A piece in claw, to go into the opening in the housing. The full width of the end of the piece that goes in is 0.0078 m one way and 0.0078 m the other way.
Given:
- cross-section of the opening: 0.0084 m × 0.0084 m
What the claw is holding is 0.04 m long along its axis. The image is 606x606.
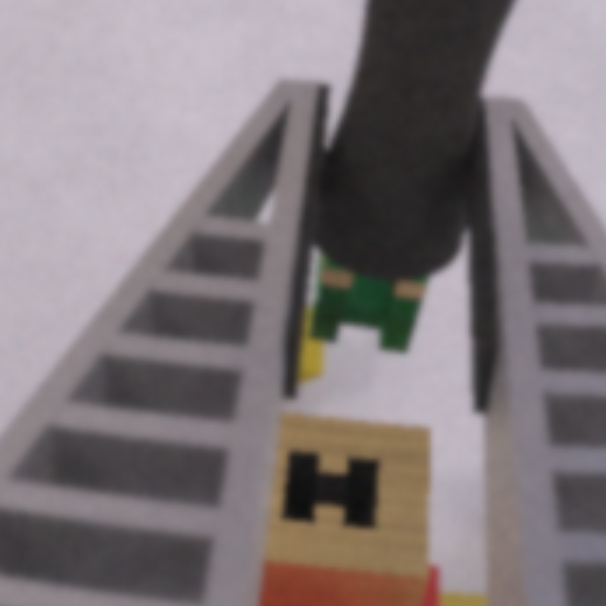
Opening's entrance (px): (331, 489)
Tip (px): (359, 312)
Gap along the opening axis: 25.2 mm

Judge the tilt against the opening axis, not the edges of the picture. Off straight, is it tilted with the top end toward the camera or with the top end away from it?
Top toward

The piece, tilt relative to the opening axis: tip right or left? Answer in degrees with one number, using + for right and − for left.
-3.9

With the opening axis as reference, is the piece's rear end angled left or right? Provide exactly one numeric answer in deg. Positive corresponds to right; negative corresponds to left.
+3.9

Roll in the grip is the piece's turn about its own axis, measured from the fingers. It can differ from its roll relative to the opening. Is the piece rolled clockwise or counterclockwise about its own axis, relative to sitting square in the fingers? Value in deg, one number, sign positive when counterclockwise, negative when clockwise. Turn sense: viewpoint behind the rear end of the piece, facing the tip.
-0.2

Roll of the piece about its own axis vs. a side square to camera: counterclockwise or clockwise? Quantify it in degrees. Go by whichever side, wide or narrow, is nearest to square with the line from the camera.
7.1° counterclockwise

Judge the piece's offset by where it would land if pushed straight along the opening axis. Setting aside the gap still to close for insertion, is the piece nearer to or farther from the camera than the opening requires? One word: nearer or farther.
nearer

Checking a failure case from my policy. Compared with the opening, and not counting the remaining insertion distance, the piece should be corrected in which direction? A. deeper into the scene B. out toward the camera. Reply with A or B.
A
